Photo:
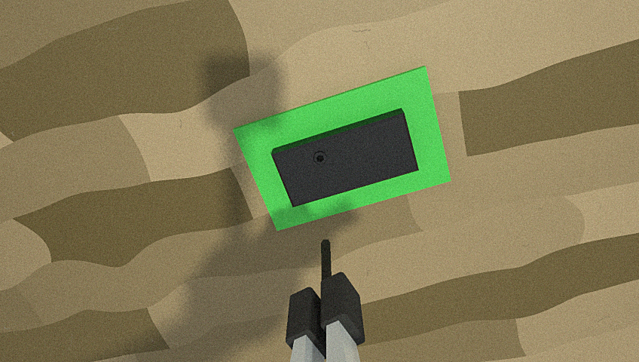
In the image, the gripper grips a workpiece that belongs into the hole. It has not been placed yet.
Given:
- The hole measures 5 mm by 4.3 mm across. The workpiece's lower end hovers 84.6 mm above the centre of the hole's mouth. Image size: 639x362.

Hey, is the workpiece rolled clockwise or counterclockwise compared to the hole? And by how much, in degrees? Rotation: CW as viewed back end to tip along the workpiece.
Unclear from this view: probably between 3° clockwise and 36° counterclockwise. A closer look or another angle would help.
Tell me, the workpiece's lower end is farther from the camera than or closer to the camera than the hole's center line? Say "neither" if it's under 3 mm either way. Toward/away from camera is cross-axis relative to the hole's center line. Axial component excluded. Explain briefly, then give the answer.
Tip at (325,242), hole at (320,158)
Gap along the axis ≈ 84.6 mm
Pushed straight in, it lands at (324,167)
Its miss has a component of 9.3 px farther from the camera
Scale that way ≈ 1.46 px/mm
Offset = 9.3 / 1.46 = 6.4 mm
Answer: farther
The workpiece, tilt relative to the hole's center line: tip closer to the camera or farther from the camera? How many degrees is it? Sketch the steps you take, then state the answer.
If it were straight, the workpiece would be seen about 34° from end-on
It's seen about 36° from end-on
Its back end leans 36 - 34 = 2° farther from the camera, so its tip points closer to the camera
Answer: 2° closer
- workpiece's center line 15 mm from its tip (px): (326,263)
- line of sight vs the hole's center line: 22°
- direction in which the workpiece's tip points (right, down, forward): [0.00, -0.47, 0.88]
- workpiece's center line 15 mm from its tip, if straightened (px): (326,262)
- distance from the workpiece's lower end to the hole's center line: 6.9 mm
